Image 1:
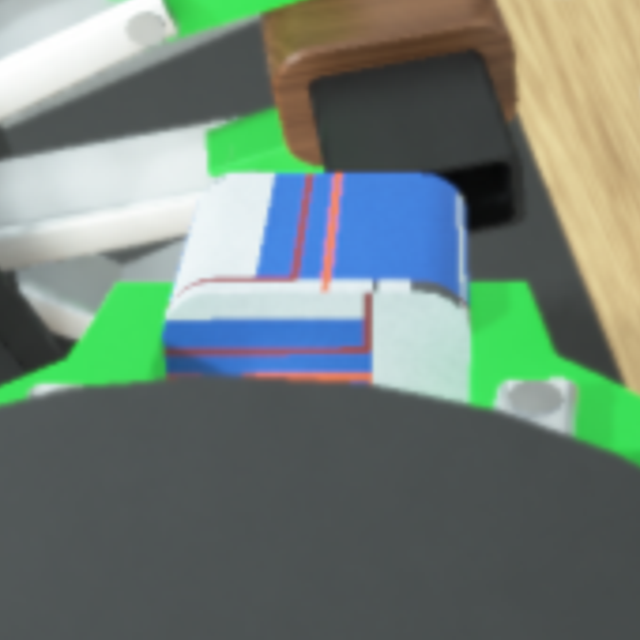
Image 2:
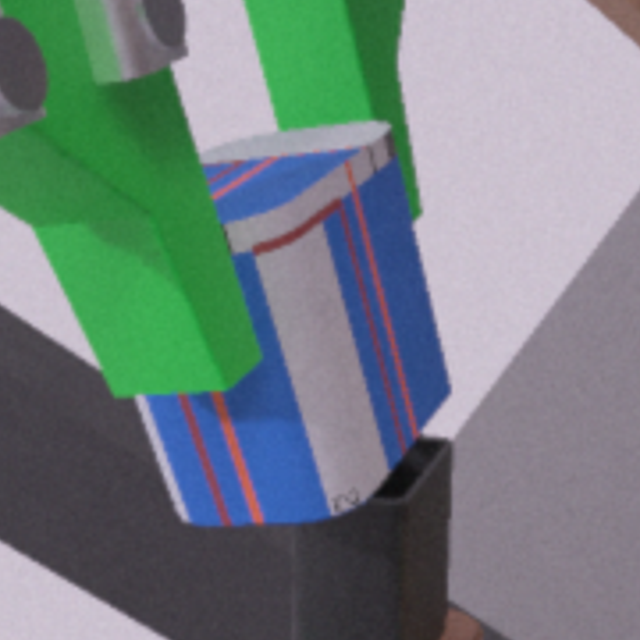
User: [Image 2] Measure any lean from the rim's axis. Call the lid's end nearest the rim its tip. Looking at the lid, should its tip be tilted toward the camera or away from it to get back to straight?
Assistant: toward
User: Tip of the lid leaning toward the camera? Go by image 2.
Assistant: No
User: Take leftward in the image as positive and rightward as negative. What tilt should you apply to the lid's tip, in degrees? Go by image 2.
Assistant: 15°
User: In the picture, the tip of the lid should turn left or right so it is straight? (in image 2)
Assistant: left
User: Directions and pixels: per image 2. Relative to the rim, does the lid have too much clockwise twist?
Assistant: Yes.
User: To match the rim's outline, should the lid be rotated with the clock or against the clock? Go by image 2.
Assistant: against
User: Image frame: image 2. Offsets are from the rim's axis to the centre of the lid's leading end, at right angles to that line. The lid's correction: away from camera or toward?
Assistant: Away from the camera.
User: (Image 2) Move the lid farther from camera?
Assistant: Yes
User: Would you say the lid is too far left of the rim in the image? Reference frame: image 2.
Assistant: Yes
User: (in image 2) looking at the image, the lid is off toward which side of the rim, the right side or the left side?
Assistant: the left side
